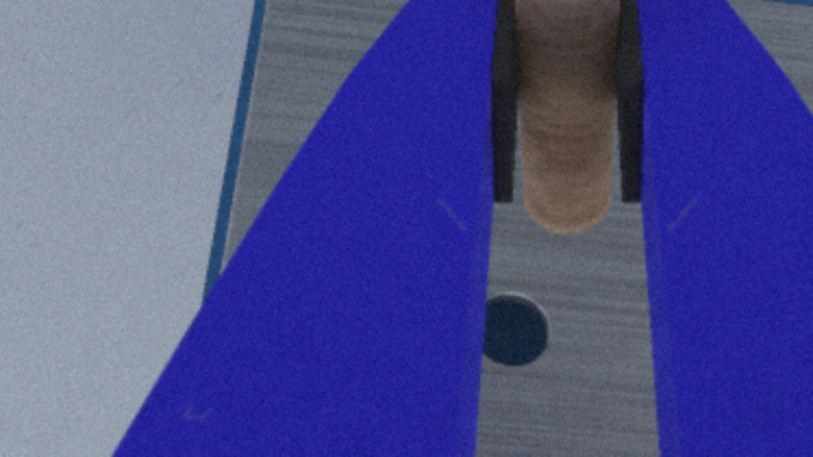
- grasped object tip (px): (567,195)
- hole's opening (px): (511,328)
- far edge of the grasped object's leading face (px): (579,159)
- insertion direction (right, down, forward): [-0.19, 0.65, 0.74]
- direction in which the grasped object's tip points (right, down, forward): [0.00, 0.66, 0.75]
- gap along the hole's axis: 32.2 mm
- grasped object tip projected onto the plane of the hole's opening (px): (509,356)

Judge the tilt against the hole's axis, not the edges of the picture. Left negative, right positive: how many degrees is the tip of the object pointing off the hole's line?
10°

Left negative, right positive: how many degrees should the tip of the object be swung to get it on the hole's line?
-10°

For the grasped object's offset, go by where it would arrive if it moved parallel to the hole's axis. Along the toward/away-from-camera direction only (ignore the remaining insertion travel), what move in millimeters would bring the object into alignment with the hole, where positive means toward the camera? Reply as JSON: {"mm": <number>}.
{"mm": -3.1}

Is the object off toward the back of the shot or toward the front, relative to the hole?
Toward the front

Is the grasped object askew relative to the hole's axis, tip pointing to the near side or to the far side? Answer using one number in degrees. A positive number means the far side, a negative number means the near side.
3

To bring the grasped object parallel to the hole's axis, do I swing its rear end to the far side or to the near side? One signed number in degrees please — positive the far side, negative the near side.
3
